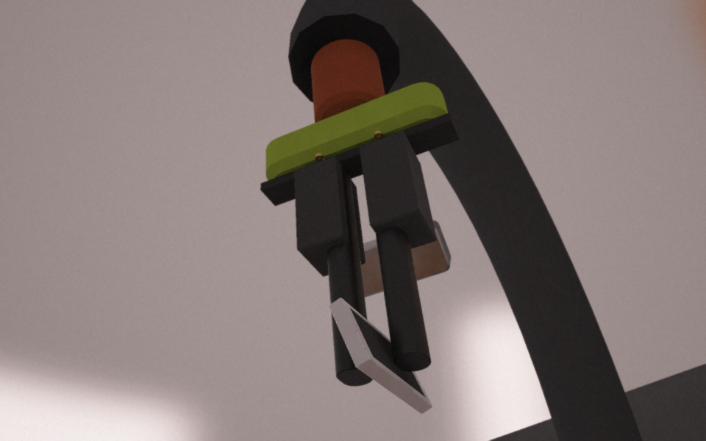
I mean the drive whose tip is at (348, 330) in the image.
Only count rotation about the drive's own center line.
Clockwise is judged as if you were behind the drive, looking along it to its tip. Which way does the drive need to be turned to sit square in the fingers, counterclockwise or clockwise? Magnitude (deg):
Counterclockwise, 18°

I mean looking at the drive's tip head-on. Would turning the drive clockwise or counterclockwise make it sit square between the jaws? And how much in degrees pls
Clockwise, 18°

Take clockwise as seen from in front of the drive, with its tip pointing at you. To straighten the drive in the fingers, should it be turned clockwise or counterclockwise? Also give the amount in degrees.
Clockwise, 18°

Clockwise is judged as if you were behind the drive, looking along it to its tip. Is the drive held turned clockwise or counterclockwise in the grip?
Clockwise
